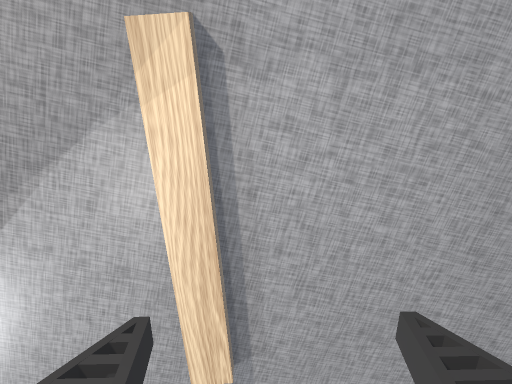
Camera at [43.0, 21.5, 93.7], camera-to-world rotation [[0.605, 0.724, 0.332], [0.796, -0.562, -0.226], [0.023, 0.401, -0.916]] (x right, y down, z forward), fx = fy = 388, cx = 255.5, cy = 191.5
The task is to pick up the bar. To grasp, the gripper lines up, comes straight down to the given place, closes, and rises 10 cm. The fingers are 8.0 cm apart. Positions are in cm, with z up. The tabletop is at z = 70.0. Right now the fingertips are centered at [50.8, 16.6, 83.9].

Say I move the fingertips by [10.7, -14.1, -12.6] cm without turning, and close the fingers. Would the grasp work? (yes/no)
yes

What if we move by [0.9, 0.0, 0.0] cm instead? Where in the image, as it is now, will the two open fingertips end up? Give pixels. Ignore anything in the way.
[170, 346] and [410, 341]

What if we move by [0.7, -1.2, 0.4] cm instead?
[137, 370] and [381, 365]

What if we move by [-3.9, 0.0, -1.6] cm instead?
[80, 221] and [323, 218]

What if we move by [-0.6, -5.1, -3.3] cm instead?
[72, 322] and [260, 318]

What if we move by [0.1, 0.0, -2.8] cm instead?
[170, 279] and [373, 275]

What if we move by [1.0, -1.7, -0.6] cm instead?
[139, 358] and [363, 353]

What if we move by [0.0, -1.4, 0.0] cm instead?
[120, 350] and [360, 345]

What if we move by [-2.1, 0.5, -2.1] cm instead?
[135, 243] and [360, 240]
